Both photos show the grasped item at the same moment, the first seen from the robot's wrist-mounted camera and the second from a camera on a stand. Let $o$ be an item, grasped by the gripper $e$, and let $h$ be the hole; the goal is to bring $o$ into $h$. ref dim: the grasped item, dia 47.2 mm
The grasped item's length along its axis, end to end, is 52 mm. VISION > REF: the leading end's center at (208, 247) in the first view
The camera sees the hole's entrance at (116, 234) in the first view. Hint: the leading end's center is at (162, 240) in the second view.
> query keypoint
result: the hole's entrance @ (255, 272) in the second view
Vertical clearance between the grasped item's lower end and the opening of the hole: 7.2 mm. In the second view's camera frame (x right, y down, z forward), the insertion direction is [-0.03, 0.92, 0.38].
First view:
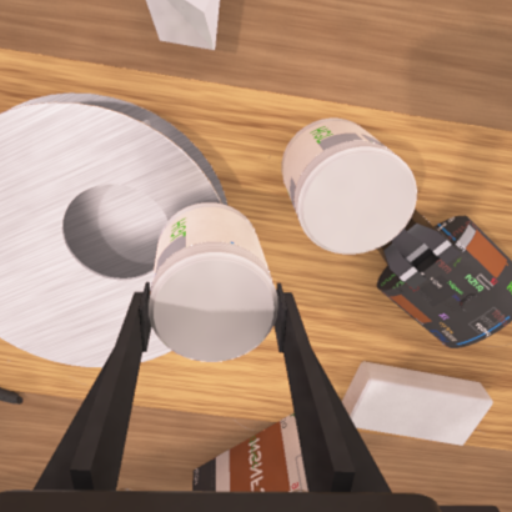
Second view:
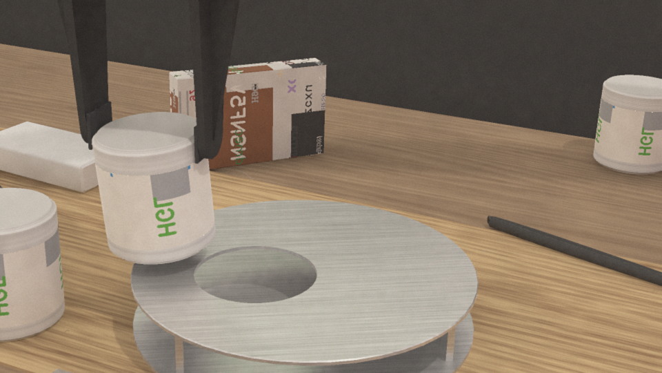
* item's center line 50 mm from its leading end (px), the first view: (213, 309)
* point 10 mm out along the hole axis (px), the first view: (112, 245)
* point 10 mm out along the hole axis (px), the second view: (255, 252)
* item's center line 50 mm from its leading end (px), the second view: (148, 135)
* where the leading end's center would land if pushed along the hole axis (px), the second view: (163, 254)
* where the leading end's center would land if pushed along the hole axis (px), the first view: (208, 240)

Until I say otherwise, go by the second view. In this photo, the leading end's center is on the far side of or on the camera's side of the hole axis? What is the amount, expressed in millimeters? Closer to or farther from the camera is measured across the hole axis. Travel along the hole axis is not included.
far side, 19.9 mm

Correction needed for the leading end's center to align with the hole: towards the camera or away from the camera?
towards

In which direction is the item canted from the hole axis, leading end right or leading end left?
right
